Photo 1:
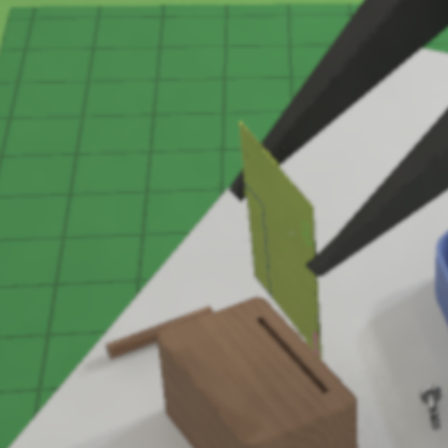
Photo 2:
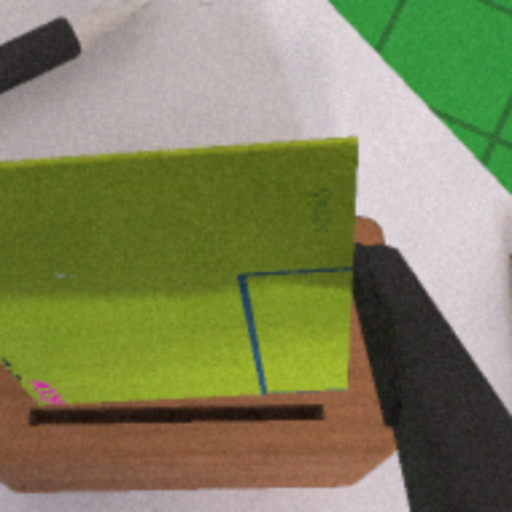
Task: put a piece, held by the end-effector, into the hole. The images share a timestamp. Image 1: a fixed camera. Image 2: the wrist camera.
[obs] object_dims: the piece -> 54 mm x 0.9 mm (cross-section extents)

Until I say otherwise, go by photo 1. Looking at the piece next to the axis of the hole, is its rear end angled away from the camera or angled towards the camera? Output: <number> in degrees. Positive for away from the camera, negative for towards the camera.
-9
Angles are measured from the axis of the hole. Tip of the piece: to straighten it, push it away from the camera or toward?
Toward
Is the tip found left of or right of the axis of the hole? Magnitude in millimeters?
Left, 1 mm
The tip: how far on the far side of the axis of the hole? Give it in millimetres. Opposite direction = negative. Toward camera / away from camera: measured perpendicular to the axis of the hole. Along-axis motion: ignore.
2
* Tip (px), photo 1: (287, 317)
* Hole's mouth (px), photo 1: (291, 354)
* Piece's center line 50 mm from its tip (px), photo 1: (280, 231)
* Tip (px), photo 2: (191, 395)
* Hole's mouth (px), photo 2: (177, 414)
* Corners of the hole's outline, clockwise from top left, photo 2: (29, 408), (323, 403), (324, 420), (28, 425)
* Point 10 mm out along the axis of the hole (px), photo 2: (177, 404)
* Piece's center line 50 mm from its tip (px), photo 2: (146, 288)
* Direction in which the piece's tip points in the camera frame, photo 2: [0.11, 0.41, 0.90]
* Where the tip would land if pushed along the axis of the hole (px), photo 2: (189, 414)
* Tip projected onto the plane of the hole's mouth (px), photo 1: (289, 350)
